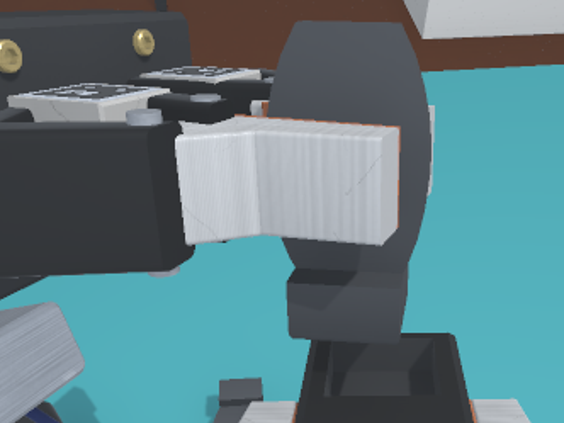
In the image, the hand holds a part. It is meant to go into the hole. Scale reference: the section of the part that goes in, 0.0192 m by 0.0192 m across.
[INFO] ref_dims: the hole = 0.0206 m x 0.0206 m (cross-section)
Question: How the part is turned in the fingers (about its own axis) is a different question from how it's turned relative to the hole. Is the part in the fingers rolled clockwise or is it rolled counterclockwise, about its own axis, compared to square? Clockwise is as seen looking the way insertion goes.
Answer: counterclockwise
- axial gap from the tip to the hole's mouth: 9 mm

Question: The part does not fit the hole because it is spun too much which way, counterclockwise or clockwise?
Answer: clockwise

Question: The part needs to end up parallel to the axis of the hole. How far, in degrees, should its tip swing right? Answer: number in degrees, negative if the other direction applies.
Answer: 1

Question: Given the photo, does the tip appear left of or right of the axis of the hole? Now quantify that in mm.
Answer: left, 6 mm
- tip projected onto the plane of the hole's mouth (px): (353, 360)
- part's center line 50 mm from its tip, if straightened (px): (344, 32)
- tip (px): (352, 317)
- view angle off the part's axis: 63 degrees
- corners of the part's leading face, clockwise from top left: (313, 294), (405, 299), (396, 344), (292, 338)
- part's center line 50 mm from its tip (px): (349, 32)

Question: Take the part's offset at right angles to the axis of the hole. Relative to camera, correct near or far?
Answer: Near

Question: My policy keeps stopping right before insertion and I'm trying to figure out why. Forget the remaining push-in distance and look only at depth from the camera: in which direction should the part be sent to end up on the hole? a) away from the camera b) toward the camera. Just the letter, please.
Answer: b
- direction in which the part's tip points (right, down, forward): [-0.02, 0.92, 0.39]
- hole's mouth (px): (382, 364)

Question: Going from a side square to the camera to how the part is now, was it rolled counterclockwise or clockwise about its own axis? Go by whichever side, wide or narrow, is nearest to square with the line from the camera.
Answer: clockwise
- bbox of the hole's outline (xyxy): [323, 337, 441, 396]
